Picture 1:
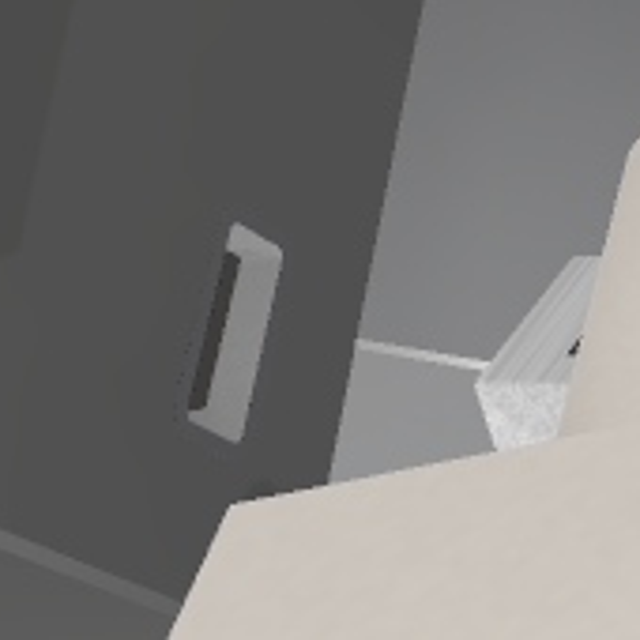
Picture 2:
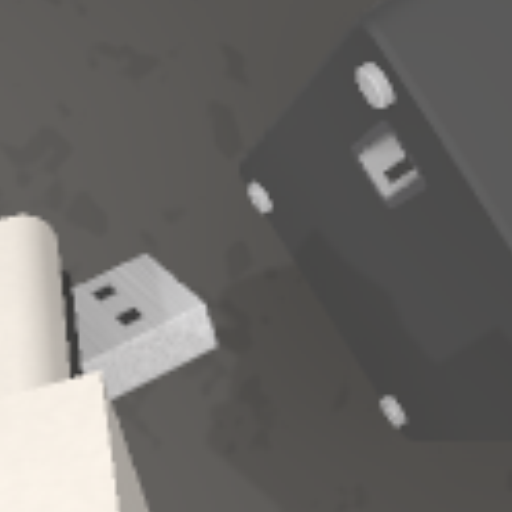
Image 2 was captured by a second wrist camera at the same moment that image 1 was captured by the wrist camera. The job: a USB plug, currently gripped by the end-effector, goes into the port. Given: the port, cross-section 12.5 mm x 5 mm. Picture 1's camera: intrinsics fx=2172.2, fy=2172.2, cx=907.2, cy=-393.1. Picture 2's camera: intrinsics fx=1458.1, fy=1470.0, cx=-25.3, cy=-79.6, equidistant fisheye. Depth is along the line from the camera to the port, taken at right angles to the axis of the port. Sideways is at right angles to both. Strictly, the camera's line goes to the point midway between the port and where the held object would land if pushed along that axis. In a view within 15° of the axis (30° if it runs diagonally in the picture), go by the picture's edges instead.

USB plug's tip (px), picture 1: (533, 349)
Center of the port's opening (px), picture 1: (236, 330)
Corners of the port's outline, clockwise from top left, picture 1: (232, 220), (283, 250), (239, 445), (184, 418)
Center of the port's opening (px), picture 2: (387, 166)
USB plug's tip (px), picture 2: (181, 297)
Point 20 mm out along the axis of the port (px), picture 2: (206, 283)
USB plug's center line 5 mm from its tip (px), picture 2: (130, 322)
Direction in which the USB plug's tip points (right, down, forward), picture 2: [0.90, -0.37, 0.24]
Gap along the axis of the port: 23.2 mm
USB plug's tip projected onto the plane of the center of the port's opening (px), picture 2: (399, 156)
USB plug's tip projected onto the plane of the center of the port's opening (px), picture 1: (219, 403)
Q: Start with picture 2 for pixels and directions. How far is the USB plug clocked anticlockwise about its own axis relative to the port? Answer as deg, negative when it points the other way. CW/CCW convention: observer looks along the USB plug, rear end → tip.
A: -33.9
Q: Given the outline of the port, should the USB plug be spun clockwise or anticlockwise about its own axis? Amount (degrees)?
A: Anticlockwise, 33.9°
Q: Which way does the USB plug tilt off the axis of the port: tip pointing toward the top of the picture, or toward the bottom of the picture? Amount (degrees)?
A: Down, 5.2°
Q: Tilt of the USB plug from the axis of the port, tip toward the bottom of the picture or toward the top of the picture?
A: Down
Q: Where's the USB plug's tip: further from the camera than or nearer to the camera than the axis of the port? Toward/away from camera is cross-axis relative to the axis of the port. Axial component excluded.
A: Nearer
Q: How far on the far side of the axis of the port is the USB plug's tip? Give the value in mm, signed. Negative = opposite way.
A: -4.5
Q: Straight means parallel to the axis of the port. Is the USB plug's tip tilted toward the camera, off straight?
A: No.
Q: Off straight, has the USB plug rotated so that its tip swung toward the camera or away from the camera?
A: Away from the camera
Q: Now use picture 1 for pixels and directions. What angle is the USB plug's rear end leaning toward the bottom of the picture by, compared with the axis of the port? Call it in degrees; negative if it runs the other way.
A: 8.5
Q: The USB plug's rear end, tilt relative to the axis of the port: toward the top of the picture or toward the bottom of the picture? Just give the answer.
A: Down
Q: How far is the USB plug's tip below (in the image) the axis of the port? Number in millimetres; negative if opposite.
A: 4.1
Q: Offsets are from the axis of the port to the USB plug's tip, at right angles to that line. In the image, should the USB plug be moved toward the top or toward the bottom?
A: Top
